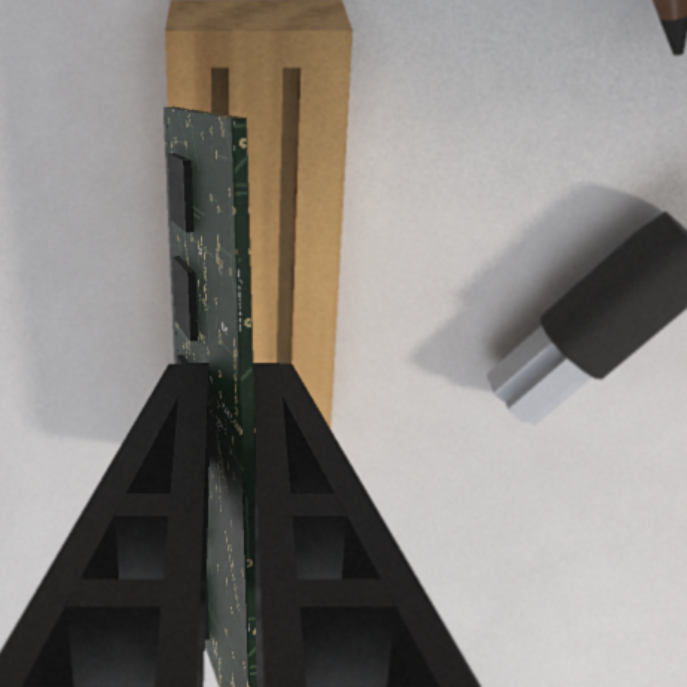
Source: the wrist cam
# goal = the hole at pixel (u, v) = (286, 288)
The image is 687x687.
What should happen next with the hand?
Tilt the grasped part's back end 11.5° left and 17.8° away from the camera, pivoting on its leading end. Shift the grasped part 17.0 mm right. Then guide it straight in.
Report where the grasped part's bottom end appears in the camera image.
[179, 359]
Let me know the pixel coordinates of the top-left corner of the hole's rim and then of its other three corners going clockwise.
[282, 71], [300, 71], [288, 464], [273, 464]
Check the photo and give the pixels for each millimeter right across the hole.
6.0
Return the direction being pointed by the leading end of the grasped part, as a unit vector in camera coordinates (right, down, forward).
[-0.20, -0.22, 0.96]
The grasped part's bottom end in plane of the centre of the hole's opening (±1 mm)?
No
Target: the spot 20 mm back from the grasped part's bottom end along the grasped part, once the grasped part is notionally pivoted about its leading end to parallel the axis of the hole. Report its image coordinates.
[173, 438]
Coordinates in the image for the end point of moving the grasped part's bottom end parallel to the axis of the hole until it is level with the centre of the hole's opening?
[184, 286]
